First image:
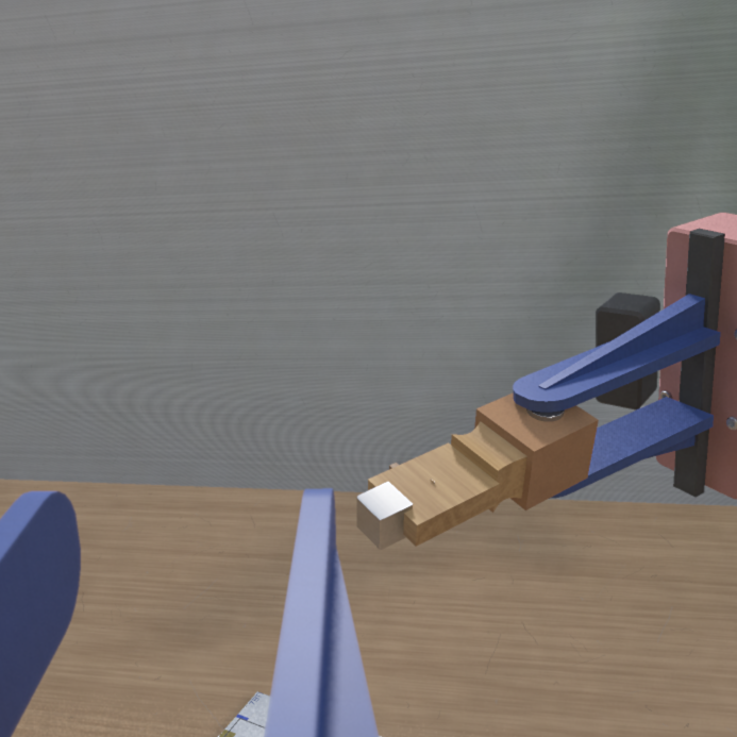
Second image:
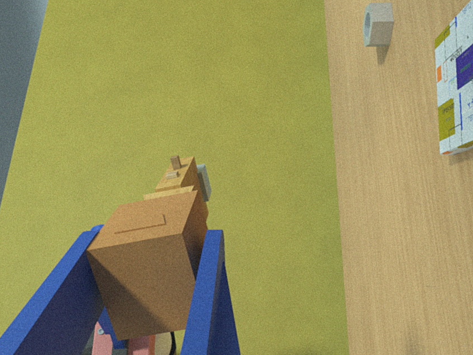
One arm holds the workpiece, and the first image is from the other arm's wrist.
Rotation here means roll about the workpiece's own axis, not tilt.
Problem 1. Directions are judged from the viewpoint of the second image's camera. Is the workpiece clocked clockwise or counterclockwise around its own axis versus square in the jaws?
Counterclockwise
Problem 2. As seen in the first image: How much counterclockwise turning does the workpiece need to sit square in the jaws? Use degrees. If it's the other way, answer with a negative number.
11
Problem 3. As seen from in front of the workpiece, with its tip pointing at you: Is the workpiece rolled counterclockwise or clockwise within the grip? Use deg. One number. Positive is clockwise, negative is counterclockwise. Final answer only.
11
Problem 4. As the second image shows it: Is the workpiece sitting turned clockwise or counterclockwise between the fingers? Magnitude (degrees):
11° counterclockwise
